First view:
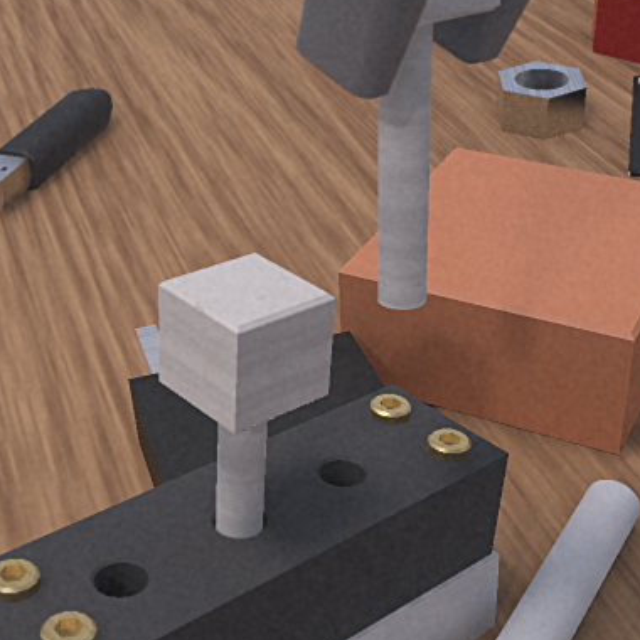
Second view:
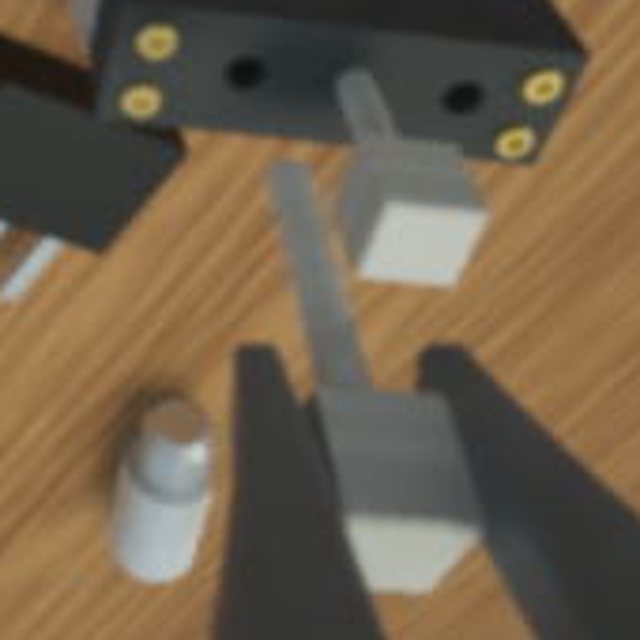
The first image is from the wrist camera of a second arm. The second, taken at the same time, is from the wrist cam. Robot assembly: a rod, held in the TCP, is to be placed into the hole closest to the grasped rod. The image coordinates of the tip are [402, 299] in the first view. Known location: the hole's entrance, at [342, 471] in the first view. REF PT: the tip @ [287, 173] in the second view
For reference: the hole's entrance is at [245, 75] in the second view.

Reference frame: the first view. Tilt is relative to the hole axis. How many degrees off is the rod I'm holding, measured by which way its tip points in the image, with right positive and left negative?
5°

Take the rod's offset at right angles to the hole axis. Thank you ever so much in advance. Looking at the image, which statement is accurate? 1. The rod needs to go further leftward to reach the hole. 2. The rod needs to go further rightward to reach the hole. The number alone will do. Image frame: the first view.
1

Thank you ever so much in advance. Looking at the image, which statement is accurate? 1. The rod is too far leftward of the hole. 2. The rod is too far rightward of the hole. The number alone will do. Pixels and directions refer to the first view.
2

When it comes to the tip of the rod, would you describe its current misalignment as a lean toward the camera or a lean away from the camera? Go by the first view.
Toward

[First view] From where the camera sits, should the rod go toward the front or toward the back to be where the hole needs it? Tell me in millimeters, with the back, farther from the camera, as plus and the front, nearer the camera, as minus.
+3.1 mm
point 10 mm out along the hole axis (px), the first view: [348, 399]
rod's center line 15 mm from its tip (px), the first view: [403, 161]
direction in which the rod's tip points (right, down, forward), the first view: [0.01, 0.88, 0.48]
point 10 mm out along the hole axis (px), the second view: [259, 124]
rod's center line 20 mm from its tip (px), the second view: [329, 329]
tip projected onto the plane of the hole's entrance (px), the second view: [248, 41]
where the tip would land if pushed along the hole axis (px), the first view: [381, 490]
